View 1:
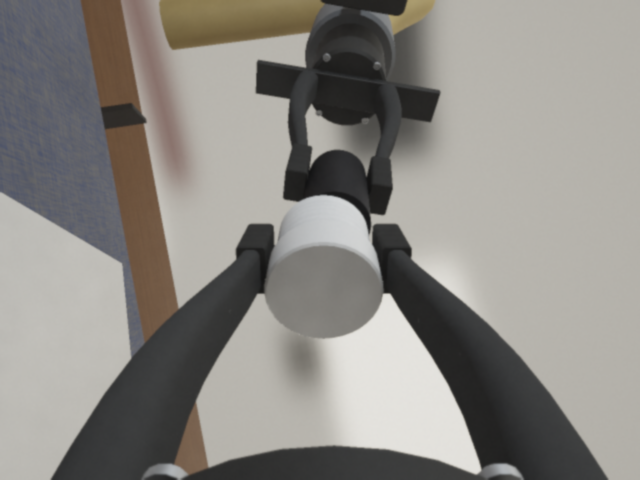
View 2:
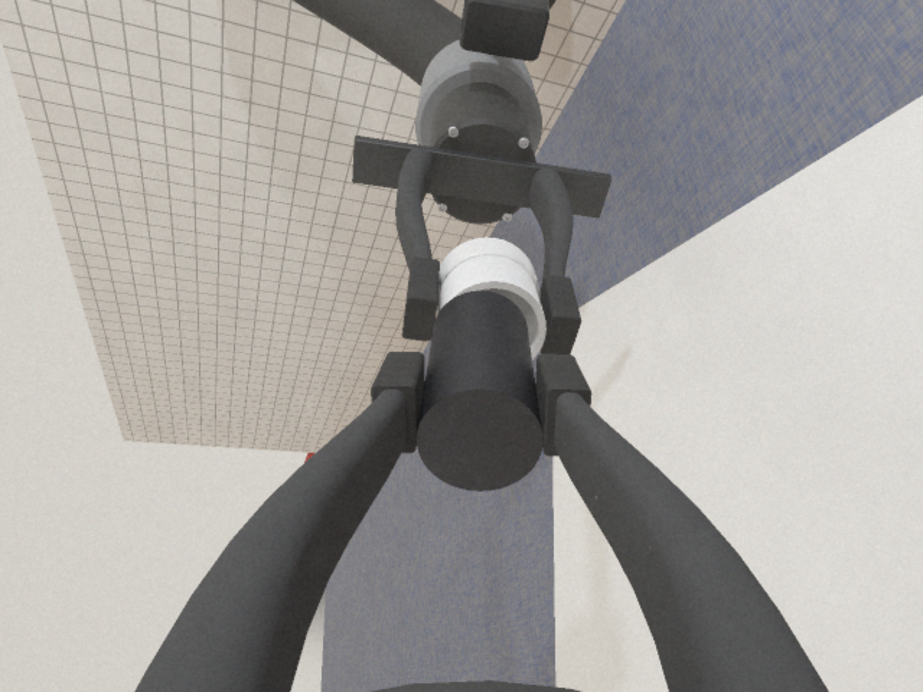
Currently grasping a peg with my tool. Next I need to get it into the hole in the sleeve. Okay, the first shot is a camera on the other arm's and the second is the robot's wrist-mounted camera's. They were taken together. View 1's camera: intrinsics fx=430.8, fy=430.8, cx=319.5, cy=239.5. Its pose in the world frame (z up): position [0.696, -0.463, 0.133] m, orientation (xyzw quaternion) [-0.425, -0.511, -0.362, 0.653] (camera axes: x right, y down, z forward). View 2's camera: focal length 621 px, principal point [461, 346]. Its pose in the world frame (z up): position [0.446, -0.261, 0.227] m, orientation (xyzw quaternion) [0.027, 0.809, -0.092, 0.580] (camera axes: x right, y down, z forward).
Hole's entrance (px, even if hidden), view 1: [323, 236]
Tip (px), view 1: [334, 225]
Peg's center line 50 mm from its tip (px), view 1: [337, 181]
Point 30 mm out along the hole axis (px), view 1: [323, 205]
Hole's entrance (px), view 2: [492, 331]
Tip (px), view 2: [480, 334]
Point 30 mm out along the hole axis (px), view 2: [499, 378]
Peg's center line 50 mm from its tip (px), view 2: [479, 427]
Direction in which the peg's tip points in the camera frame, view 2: [0.03, -0.48, 0.88]
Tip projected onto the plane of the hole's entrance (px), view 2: [479, 325]
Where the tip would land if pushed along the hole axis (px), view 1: [335, 232]

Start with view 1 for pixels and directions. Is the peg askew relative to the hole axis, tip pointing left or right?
Left

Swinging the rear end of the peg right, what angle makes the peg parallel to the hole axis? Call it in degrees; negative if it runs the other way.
-3

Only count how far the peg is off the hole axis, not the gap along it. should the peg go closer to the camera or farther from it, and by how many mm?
farther from the camera, 1.4 mm

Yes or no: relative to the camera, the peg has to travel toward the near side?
No

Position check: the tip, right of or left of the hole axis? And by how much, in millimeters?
Right, 4.7 mm

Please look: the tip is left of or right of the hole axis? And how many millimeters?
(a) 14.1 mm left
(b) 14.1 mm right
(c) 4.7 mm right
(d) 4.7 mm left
c

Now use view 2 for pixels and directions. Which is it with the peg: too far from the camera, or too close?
Too close to the camera, 2.8 mm.

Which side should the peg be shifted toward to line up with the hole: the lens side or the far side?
the far side
